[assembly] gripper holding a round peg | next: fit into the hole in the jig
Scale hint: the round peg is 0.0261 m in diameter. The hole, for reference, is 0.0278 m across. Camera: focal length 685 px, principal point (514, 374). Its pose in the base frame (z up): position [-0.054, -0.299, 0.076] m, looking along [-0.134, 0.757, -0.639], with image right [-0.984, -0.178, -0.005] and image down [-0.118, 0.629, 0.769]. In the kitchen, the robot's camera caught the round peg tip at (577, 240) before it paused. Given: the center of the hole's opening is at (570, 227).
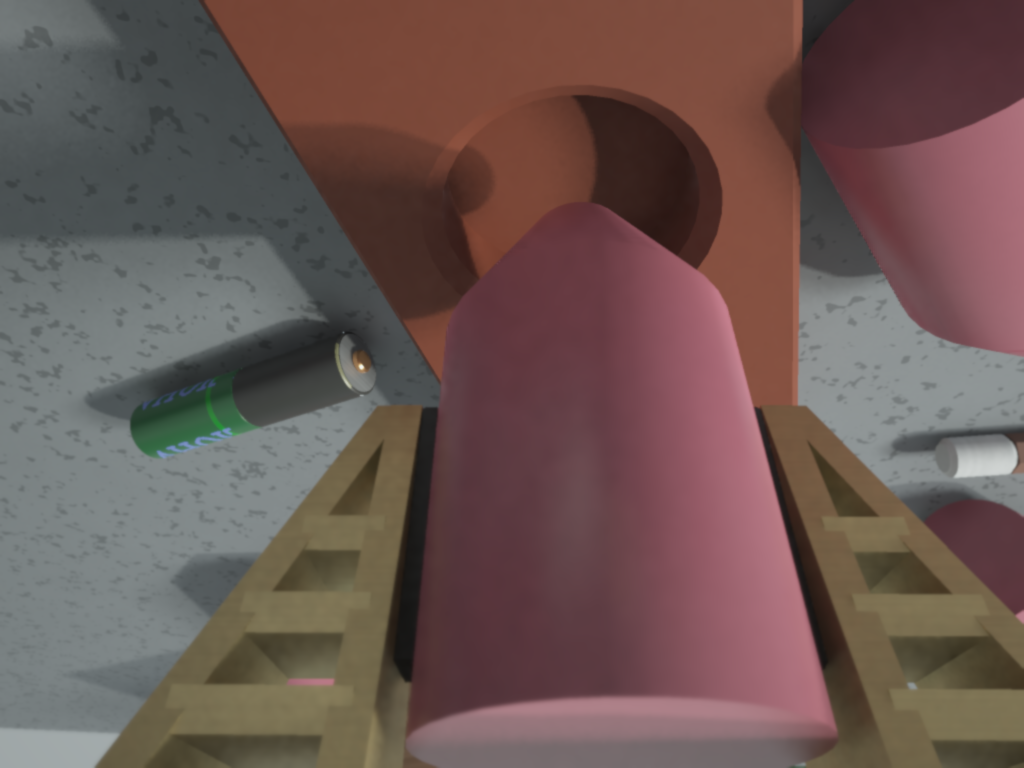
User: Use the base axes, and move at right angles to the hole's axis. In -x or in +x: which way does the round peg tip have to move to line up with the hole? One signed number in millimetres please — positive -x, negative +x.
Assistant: -1
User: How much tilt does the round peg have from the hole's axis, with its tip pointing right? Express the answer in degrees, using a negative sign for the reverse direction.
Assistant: 0
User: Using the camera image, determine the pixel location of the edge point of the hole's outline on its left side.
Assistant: (443, 240)
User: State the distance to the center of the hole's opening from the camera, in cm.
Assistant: 7.5 cm
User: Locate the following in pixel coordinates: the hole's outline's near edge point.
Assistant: (560, 107)
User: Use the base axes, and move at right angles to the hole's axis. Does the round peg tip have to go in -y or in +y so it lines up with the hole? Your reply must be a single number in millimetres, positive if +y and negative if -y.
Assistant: -1
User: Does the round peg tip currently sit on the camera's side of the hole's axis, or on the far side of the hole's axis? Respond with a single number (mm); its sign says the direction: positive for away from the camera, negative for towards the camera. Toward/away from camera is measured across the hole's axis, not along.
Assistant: 1
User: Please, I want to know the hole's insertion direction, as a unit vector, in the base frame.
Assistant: [0.00, 0.00, -1.00]
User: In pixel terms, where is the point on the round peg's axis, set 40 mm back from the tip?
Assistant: (605, 613)
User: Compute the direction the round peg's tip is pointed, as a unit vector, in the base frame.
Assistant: [0.00, -0.02, -1.00]
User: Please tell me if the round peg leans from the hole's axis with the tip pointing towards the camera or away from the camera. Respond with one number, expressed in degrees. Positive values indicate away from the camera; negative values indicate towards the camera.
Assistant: -1
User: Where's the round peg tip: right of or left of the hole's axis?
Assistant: Right
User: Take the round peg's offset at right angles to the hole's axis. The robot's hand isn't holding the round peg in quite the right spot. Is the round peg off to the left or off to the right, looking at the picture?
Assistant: It's off to the right.
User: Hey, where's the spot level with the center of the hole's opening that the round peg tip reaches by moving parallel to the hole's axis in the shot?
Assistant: (577, 233)
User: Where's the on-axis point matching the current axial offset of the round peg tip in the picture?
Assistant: (570, 235)
